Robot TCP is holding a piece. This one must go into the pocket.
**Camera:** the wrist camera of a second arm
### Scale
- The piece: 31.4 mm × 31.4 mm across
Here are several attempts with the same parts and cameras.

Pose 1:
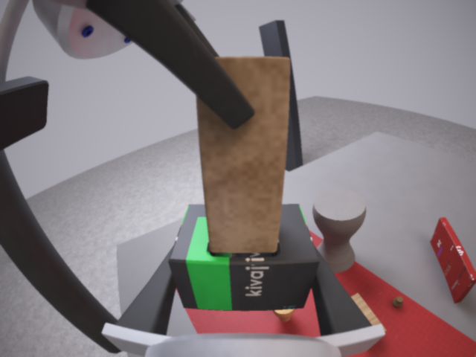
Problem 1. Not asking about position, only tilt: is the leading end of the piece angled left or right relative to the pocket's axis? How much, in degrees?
0 degrees
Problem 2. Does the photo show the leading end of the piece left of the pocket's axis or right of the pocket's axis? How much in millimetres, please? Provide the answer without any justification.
0.0 mm
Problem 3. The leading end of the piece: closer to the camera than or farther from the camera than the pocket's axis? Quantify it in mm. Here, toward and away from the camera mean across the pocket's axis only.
0.0 mm
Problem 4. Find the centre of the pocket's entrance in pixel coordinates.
(243, 232)
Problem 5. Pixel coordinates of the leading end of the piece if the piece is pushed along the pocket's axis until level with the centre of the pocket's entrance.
(243, 232)
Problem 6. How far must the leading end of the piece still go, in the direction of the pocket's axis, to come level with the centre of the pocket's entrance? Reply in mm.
0.6 mm

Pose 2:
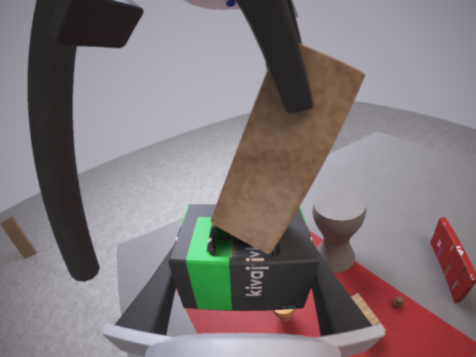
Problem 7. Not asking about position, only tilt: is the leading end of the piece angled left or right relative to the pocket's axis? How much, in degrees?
20 degrees left
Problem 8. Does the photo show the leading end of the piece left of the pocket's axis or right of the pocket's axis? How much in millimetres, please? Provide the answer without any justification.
3.1 mm right
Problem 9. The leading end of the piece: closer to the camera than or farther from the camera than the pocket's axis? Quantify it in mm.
0.4 mm farther
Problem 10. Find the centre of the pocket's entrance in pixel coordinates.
(243, 232)
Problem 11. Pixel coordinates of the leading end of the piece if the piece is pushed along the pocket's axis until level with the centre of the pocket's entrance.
(249, 232)
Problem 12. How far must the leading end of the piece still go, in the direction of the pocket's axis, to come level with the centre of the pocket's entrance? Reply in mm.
6.8 mm

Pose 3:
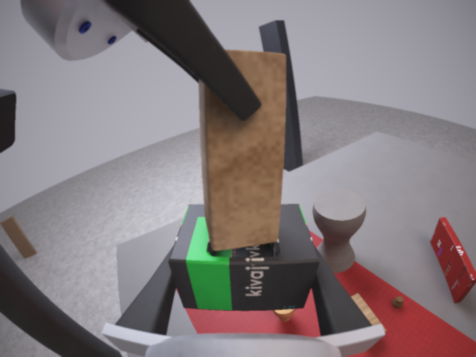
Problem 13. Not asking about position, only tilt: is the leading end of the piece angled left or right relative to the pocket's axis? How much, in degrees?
0 degrees
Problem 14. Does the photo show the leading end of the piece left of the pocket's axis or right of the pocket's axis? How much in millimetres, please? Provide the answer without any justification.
2.4 mm left
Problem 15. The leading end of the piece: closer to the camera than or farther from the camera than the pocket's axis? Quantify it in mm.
0.3 mm closer
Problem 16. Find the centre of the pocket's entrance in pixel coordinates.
(243, 232)
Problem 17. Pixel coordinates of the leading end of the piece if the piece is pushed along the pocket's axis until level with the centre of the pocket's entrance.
(238, 233)
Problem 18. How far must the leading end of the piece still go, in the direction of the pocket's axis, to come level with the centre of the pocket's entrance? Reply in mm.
2.5 mm

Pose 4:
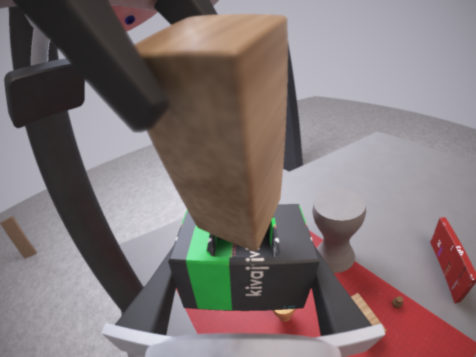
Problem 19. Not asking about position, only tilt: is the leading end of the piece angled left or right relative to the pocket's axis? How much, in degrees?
5 degrees right
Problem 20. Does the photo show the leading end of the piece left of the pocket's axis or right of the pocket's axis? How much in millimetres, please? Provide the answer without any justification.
1.9 mm left
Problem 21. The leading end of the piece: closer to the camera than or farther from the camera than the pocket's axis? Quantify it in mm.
1.6 mm closer
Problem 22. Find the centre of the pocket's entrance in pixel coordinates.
(243, 232)
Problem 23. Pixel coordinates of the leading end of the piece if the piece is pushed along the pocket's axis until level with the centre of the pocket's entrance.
(239, 235)
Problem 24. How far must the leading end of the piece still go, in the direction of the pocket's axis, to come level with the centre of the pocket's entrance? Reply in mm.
14.4 mm

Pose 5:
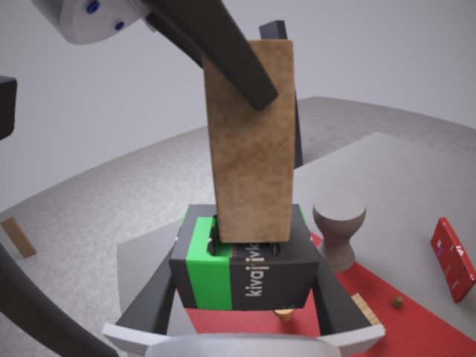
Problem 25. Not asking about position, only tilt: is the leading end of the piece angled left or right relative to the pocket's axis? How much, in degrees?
2 degrees right
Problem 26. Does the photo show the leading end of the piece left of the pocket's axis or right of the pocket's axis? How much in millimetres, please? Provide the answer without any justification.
5.6 mm right
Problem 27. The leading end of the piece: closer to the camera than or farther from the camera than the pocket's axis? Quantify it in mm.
0.4 mm farther
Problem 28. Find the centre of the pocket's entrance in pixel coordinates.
(243, 232)
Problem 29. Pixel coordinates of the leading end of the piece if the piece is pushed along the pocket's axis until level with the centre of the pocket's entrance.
(254, 232)
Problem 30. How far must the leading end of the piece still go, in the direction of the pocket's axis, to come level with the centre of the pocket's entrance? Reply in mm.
6.1 mm

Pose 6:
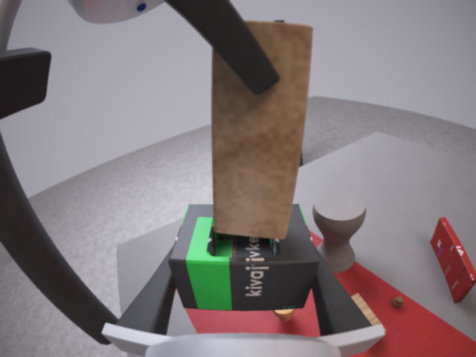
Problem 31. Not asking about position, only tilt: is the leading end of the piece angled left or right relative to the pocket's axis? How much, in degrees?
3 degrees left
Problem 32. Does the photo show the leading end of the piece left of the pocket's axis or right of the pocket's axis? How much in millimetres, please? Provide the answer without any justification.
4.3 mm right
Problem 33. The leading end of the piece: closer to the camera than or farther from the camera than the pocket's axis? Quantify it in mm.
1.5 mm closer
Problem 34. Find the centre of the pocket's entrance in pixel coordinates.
(243, 232)
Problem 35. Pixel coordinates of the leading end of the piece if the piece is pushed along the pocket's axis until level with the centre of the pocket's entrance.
(251, 234)
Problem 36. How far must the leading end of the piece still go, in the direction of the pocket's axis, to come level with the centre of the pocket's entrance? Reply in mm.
12.3 mm

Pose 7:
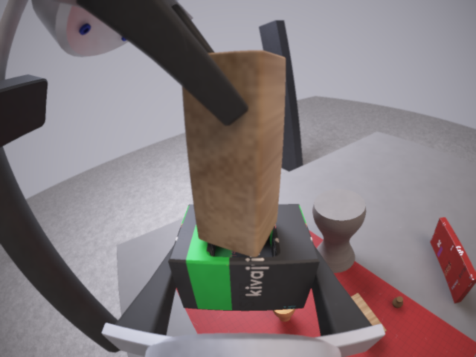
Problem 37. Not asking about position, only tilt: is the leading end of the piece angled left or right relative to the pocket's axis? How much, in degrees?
0 degrees
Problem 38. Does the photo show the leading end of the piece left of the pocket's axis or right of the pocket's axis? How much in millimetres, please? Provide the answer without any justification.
2.1 mm left
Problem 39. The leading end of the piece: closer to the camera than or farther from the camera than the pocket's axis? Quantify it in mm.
0.1 mm closer
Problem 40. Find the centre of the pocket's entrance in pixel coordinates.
(243, 232)
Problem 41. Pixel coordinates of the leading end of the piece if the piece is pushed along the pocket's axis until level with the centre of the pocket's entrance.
(239, 233)
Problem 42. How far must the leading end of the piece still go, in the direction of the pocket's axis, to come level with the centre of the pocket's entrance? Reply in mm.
2.3 mm

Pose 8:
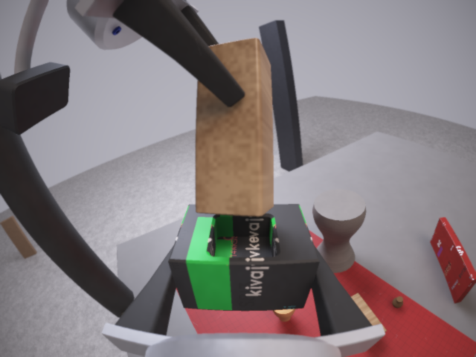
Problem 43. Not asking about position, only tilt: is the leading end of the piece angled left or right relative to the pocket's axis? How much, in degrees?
1 degree left
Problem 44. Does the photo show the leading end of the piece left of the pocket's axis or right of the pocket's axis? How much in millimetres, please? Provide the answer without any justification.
2.9 mm left
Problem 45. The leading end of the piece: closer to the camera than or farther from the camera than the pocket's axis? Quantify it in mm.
2.4 mm farther
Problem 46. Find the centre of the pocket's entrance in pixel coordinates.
(243, 232)
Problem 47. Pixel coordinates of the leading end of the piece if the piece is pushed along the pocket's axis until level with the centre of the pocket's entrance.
(237, 230)
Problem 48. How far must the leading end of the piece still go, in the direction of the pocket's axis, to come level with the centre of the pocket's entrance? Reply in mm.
12.8 mm
